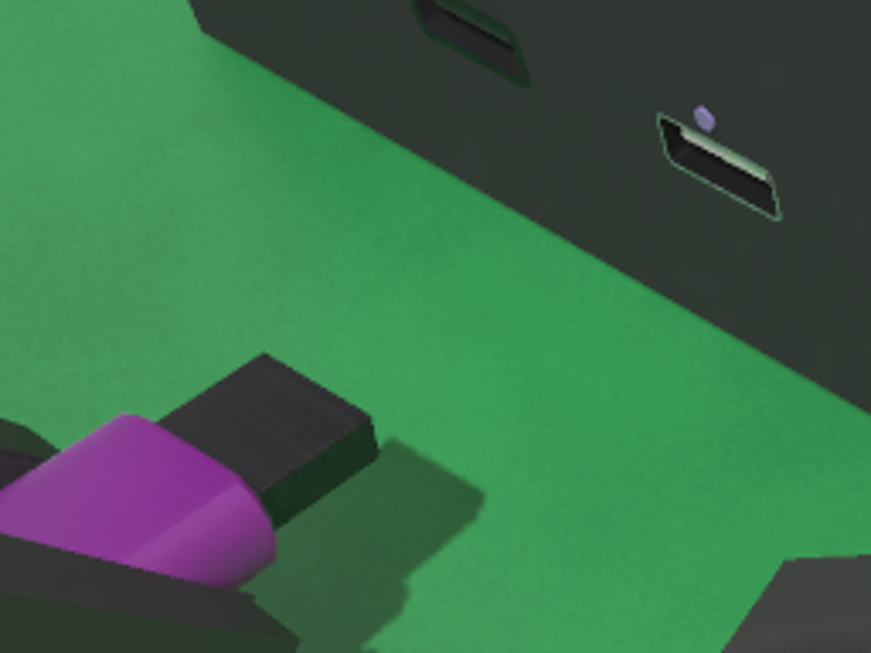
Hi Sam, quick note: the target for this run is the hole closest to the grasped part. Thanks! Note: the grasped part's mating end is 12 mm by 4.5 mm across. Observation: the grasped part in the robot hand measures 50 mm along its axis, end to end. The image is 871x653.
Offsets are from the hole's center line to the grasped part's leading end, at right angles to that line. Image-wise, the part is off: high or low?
High

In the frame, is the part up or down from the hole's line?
It's up from the line in the frame.

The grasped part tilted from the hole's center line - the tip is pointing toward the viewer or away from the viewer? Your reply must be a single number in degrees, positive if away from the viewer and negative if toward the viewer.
8

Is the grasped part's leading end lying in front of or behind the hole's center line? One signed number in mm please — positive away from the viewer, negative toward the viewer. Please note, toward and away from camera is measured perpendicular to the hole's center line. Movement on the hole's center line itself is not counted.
4.8

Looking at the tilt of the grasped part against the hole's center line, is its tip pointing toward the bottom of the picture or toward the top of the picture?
down

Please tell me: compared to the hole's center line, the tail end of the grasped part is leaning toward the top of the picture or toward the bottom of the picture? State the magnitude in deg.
up, 4°

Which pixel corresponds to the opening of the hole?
(718, 166)

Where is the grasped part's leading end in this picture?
(322, 403)

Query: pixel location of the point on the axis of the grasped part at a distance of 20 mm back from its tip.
(115, 544)

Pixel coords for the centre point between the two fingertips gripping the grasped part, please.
(162, 561)

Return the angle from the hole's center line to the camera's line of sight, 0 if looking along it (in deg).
63°

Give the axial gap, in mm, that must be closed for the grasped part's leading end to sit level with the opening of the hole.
37.3 mm

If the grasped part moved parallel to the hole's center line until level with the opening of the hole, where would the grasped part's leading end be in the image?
(658, 133)

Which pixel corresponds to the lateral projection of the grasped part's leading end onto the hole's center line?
(383, 442)

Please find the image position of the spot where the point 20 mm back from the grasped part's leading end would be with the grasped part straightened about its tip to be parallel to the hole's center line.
(119, 566)
